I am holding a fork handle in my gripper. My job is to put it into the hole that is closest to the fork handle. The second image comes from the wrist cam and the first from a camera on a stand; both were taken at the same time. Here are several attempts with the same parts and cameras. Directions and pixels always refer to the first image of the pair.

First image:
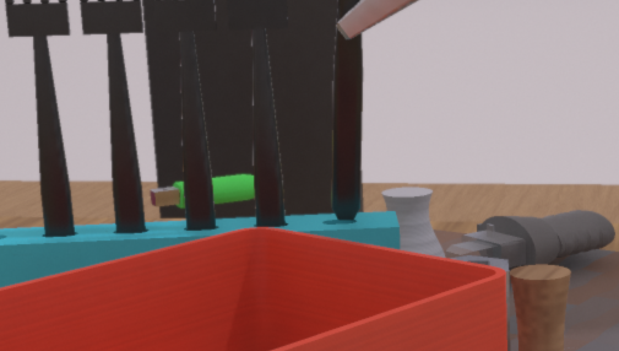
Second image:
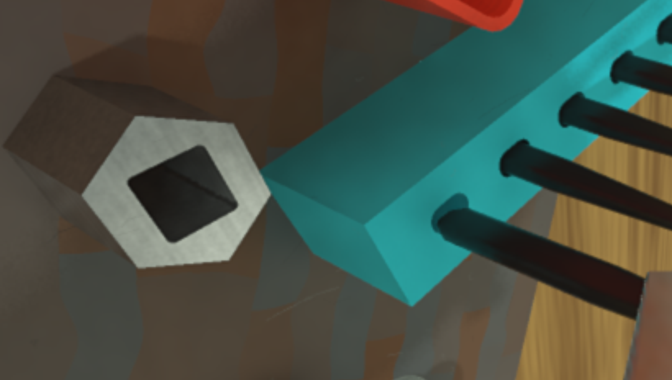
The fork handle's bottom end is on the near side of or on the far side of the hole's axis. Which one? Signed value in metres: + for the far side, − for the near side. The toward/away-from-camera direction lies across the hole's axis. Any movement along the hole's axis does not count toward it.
0.0001
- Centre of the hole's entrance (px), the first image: (339, 221)
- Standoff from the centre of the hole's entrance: 0.0009 m

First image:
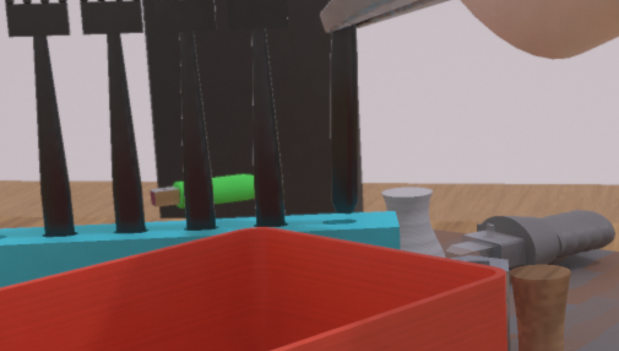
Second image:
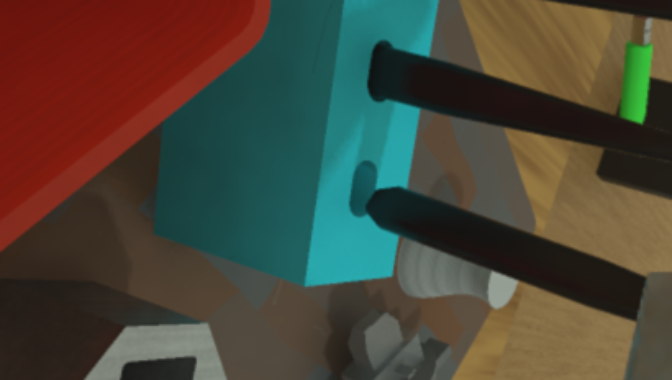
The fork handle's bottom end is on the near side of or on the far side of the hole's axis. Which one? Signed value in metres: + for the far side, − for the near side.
-0.0004
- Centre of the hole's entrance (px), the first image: (339, 221)
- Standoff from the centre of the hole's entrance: 0.0031 m
